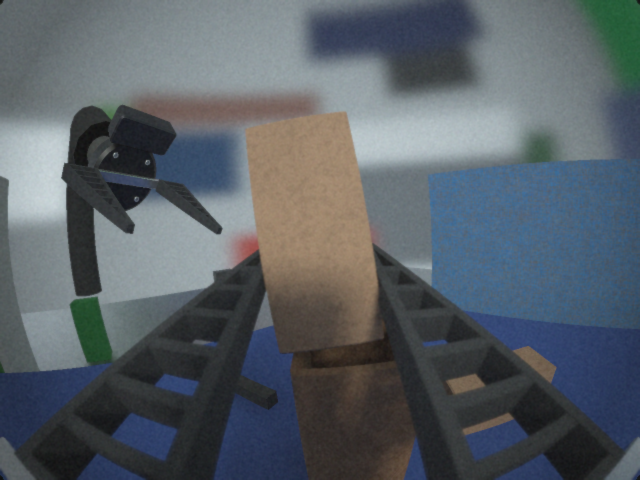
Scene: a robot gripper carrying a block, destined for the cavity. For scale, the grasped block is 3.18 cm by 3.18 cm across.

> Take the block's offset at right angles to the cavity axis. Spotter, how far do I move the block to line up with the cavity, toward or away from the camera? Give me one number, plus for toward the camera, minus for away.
-2 mm
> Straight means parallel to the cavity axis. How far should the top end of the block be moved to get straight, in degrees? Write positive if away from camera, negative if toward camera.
-4°
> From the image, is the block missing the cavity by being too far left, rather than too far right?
Yes
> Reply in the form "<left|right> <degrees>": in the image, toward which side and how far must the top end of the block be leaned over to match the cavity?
right 6
